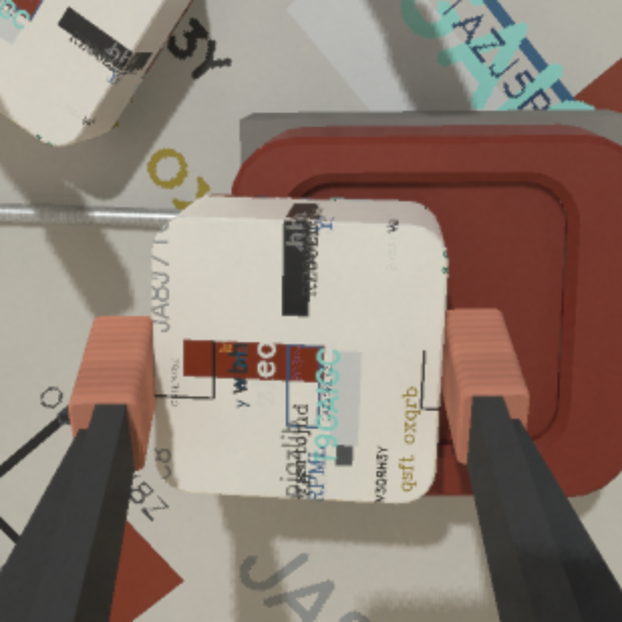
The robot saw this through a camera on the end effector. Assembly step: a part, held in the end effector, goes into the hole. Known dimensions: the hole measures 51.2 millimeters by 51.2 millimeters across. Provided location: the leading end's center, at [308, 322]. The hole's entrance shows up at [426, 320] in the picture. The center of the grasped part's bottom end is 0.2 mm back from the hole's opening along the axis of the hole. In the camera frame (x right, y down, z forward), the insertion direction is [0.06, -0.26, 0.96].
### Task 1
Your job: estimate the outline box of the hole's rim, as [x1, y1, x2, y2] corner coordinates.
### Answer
[287, 182, 571, 449]

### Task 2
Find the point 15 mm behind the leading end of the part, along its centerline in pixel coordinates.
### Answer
[302, 344]

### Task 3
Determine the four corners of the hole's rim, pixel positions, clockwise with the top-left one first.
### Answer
[287, 183], [571, 182], [558, 449], [293, 446]

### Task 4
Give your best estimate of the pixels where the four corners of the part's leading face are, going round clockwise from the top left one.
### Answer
[183, 192], [442, 202], [427, 447], [184, 435]

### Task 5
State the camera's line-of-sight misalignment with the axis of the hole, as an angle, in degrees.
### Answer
14.3

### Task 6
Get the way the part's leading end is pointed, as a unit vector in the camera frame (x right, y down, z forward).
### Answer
[0.06, -0.26, 0.96]

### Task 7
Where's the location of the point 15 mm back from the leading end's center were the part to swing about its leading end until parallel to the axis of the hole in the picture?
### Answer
[302, 344]

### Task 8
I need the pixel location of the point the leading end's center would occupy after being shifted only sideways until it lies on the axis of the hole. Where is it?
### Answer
[426, 320]

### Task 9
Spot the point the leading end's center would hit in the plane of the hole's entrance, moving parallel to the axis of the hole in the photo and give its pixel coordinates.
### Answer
[308, 322]

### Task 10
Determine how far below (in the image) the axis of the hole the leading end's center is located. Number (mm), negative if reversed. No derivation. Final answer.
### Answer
1

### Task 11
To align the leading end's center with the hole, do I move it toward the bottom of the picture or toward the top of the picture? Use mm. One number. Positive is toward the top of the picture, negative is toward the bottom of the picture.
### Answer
1

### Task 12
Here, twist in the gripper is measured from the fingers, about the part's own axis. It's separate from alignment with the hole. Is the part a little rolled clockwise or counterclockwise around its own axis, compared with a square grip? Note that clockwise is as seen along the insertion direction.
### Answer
clockwise

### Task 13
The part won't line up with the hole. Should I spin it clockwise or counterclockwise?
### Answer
Spin it 2.3° counterclockwise.

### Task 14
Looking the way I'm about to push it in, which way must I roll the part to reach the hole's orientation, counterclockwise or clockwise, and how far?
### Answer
Counterclockwise, 2.3°.

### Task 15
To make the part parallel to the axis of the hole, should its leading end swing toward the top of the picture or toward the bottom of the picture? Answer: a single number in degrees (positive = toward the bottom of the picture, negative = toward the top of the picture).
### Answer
0.0
